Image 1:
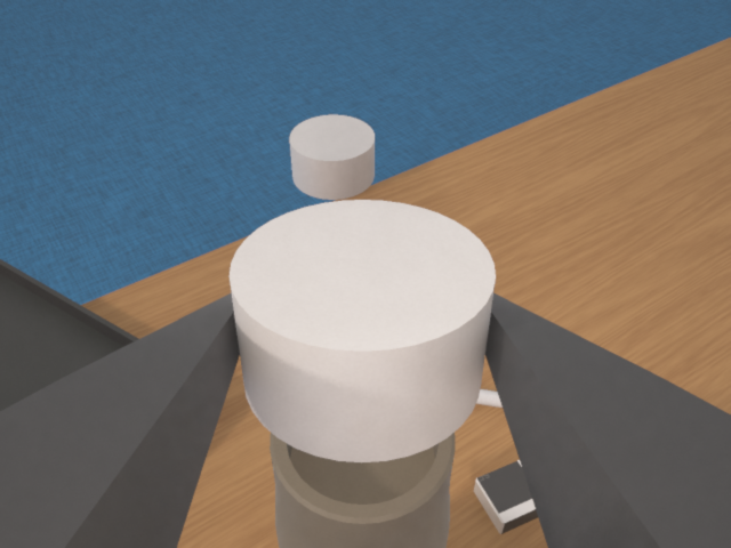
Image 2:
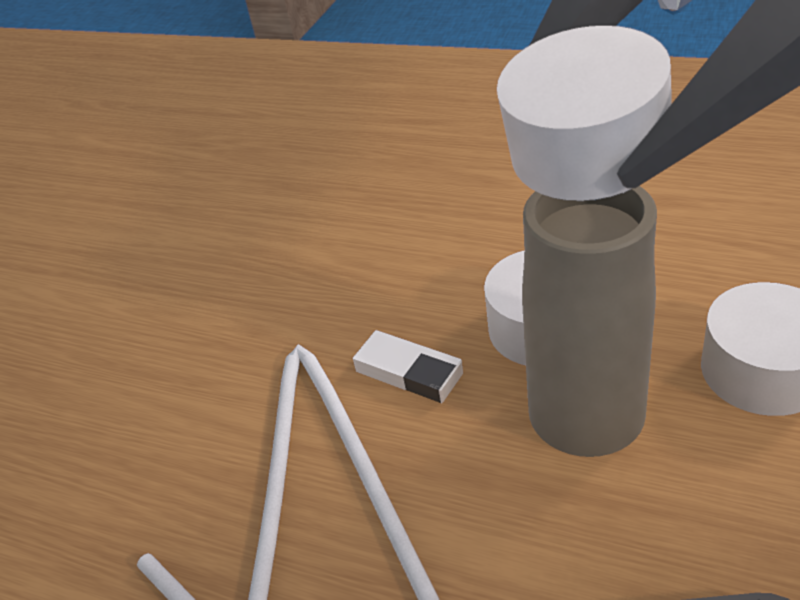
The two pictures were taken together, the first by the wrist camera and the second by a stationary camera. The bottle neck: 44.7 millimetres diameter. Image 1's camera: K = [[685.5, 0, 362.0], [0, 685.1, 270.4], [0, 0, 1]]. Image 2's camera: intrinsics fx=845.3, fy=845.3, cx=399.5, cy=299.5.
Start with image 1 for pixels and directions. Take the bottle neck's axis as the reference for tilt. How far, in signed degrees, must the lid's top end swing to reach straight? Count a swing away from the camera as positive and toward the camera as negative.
-8°
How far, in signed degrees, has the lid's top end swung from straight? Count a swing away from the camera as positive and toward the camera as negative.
+8°
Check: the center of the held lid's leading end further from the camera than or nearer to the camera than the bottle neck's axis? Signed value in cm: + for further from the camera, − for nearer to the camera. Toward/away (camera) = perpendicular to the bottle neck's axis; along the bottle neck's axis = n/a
-0.03
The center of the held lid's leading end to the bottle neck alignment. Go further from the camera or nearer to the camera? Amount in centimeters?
Further, 0.03 cm
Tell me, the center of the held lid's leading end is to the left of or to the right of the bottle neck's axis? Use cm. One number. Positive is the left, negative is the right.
0.00
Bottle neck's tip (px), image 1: (362, 433)
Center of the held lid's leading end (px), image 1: (362, 369)
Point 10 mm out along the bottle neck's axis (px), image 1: (362, 409)
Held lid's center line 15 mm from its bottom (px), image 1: (362, 314)
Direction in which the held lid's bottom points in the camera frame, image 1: [0.00, 0.82, 0.57]
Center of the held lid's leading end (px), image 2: (590, 146)
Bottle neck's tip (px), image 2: (588, 209)
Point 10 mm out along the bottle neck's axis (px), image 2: (589, 185)
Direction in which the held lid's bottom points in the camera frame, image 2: [0.26, 0.65, 0.71]
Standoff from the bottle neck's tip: 2.49 cm
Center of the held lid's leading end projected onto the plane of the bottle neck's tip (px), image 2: (589, 208)
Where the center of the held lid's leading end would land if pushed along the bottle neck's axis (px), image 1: (362, 434)
